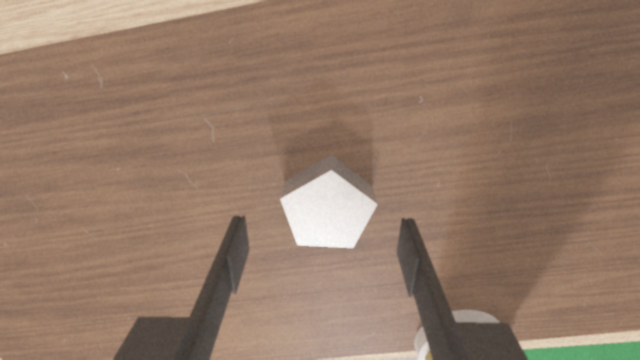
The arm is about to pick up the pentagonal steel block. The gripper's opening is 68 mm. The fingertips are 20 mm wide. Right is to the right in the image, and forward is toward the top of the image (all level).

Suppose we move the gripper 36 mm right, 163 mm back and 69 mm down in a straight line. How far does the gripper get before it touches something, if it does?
All the way
